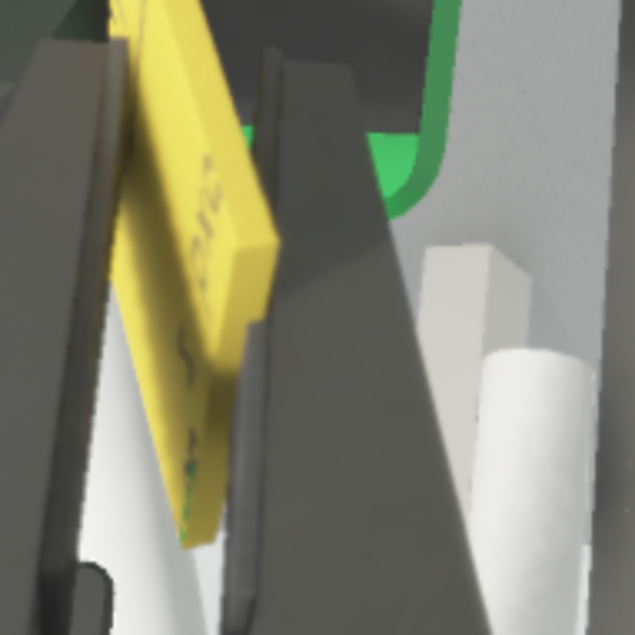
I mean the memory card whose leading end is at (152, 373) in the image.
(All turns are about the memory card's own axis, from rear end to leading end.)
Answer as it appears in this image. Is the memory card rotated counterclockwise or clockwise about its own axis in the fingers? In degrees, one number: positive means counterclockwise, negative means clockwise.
+18
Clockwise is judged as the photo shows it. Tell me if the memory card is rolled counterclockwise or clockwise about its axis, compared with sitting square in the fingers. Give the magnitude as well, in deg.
counterclockwise, 18°
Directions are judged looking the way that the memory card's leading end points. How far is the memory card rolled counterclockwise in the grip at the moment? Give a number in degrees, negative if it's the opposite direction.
+18
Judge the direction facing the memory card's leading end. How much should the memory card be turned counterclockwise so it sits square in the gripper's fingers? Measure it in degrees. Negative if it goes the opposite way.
+18
